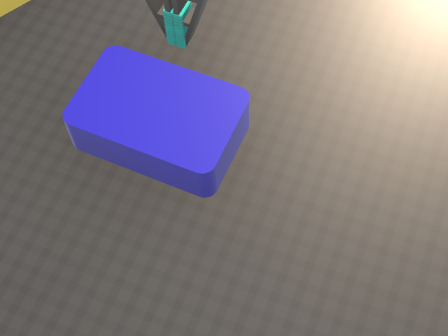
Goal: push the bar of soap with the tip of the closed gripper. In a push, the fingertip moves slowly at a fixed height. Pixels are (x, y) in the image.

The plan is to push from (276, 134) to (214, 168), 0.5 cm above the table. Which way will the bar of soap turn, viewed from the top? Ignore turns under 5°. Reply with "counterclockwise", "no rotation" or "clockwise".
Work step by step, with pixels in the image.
In the image, it goes mostly left.
The center of mass is at (158, 119). Projected to the push's height, it's at (160, 126).
The push's line passes below the center of mass.
Pushing left, below the center of mass, turns it clockwise.
Answer: clockwise
